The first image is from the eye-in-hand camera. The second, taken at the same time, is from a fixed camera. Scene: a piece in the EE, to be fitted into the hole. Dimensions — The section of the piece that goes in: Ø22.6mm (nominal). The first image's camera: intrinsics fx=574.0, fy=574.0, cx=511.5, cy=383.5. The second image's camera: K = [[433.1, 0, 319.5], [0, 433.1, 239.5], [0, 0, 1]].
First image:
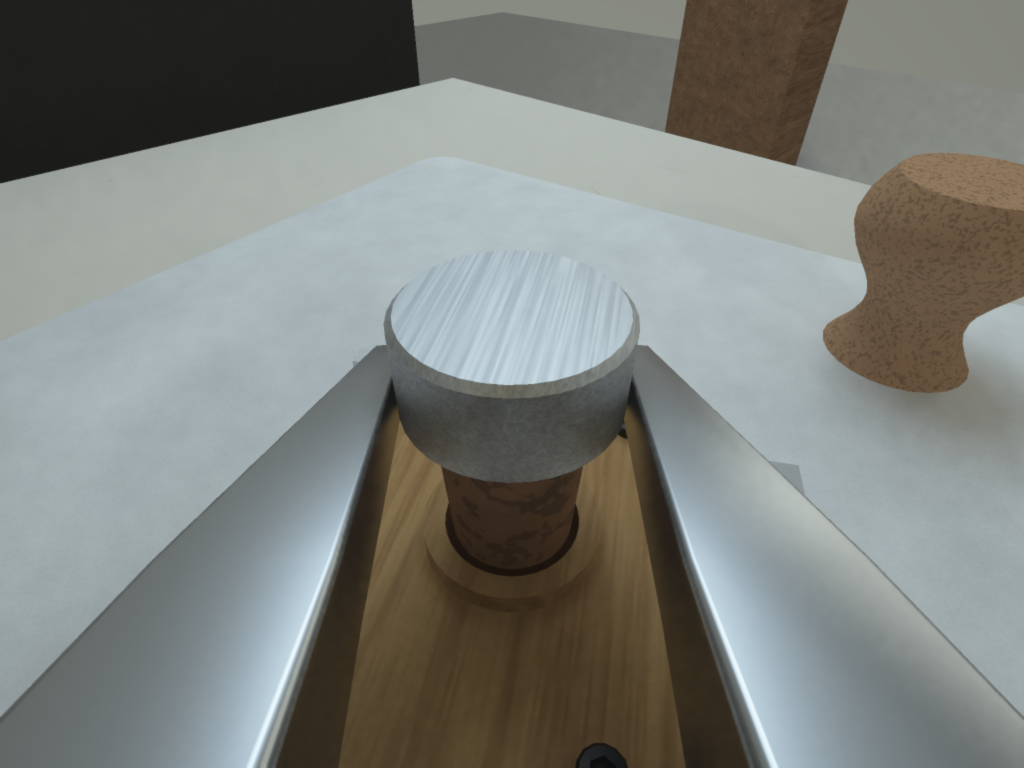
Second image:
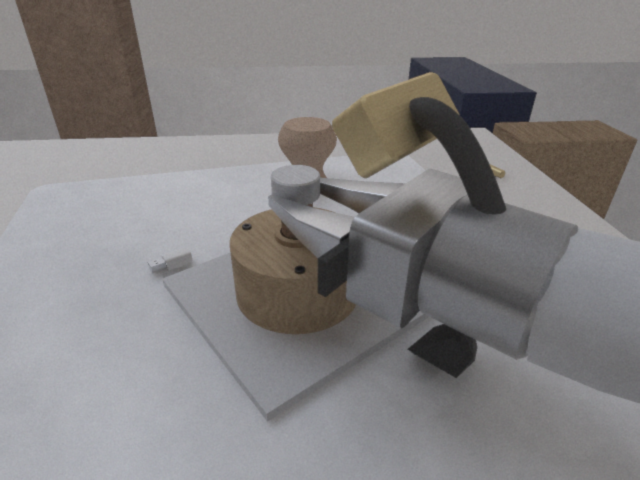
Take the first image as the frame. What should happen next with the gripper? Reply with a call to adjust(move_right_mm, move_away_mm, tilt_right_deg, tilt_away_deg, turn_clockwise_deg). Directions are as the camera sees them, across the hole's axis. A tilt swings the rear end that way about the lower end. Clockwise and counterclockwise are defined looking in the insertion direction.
adjust(0.0, 0.2, 0, 0, 0)
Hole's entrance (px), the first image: (512, 516)
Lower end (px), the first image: (512, 516)
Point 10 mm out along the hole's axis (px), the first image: (512, 478)
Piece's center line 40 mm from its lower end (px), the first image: (511, 323)
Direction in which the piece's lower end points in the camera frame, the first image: [0.00, 0.76, 0.65]
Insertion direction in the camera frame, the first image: [0.00, 0.76, 0.65]
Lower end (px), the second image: (296, 230)
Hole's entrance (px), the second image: (296, 230)
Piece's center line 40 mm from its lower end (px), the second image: (295, 177)
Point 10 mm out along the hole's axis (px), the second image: (296, 218)
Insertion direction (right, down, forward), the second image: [-0.01, 0.84, 0.54]
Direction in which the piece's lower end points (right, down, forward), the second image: [-0.01, 0.84, 0.55]
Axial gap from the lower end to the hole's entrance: 0.2 mm
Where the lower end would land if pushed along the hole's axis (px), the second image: (296, 230)
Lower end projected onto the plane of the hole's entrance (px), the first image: (512, 517)
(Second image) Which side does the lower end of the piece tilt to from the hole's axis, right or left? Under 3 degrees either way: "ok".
ok
